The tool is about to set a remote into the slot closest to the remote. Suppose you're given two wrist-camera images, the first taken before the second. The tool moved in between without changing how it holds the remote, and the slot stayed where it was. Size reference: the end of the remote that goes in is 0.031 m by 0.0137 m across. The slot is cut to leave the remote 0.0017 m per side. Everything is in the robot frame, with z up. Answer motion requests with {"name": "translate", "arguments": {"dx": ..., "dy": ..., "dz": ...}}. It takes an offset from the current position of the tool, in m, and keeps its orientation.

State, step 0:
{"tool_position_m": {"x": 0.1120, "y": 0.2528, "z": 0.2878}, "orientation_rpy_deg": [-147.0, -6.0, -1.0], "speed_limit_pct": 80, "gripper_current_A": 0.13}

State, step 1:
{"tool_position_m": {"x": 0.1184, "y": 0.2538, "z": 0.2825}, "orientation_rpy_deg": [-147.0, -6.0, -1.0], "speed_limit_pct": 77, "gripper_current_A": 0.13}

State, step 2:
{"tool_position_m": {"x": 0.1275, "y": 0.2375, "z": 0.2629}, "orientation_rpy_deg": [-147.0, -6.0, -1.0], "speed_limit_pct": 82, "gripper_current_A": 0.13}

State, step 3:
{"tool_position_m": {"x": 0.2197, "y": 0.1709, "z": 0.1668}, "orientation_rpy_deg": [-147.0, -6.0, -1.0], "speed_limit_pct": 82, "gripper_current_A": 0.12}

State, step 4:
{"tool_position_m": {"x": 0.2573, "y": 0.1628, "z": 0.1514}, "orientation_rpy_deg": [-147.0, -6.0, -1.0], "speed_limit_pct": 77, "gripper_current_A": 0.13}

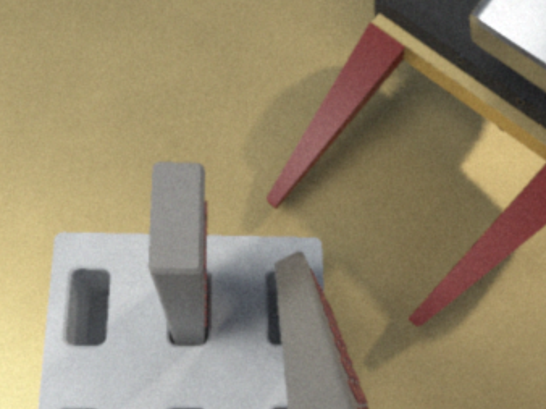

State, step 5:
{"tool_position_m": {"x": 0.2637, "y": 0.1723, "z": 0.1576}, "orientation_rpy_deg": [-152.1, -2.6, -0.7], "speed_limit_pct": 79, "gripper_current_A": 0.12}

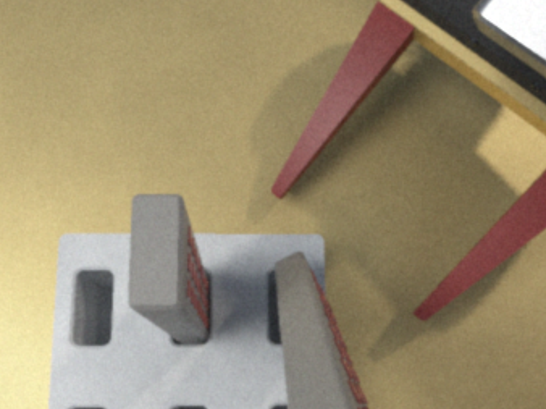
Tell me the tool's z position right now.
0.1576 m
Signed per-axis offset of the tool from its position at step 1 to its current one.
{"x": 0.1453, "y": -0.0815, "z": -0.1249}
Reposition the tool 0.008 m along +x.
{"name": "translate", "arguments": {"dx": 0.0080, "dy": 0.0000, "dz": 0.0000}}
